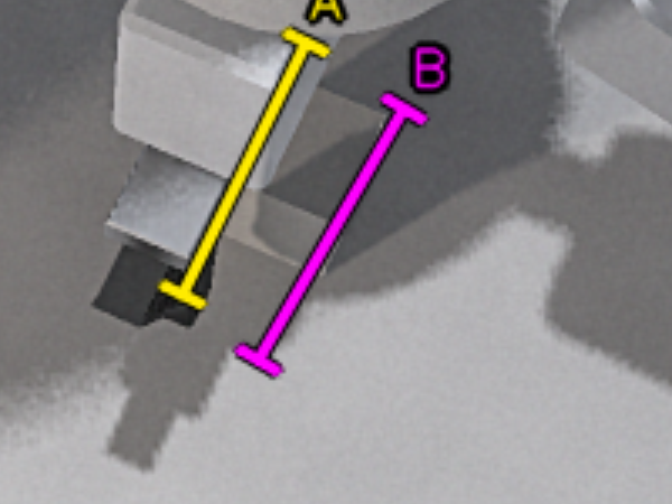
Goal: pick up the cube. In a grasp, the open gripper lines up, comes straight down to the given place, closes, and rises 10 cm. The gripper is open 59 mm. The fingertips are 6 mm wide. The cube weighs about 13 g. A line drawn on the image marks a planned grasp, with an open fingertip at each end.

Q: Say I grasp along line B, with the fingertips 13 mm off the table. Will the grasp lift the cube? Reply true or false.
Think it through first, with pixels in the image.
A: Open fingertips: [258, 360] and [404, 108]
Way in: clear.
The fingers overlap it by 11 mm from their tips.
Width at the pads: 24 mm
Once gripped, the pads press on it head-on.
Weight: about 13 g
Center of mass: [293, 171], 12 mm horizontally from the middle of where it's gripped
The pads can hold that.
Answer: true
